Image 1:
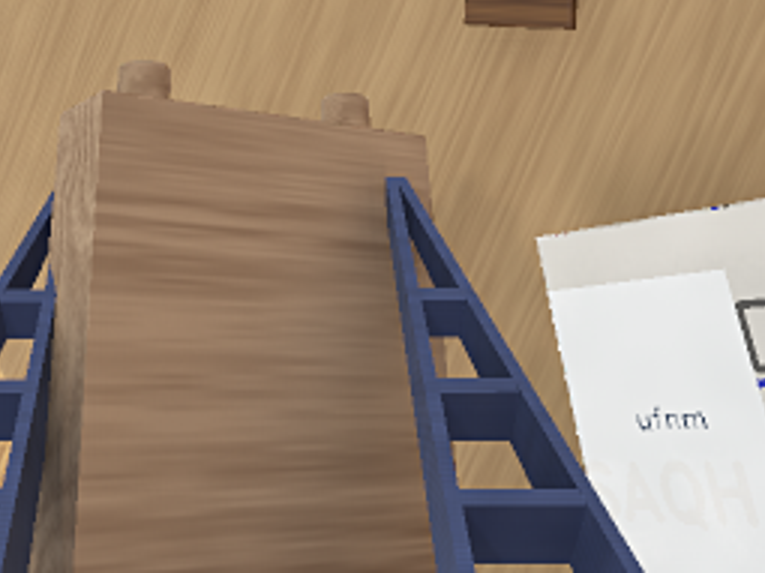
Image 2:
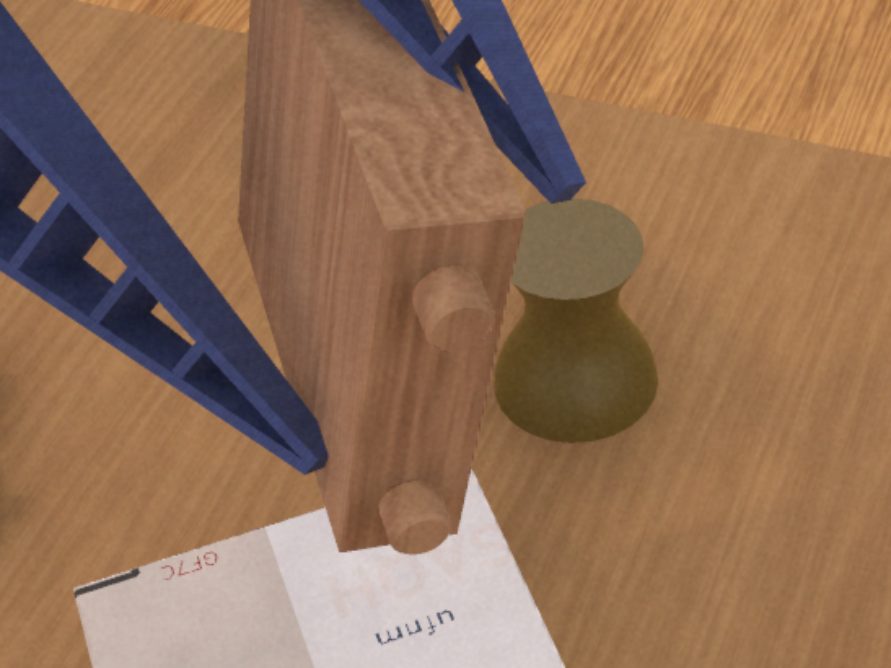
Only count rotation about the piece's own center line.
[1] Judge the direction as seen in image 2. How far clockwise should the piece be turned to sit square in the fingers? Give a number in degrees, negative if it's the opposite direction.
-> 31
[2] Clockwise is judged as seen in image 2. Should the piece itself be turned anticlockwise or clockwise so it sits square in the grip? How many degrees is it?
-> 31° clockwise
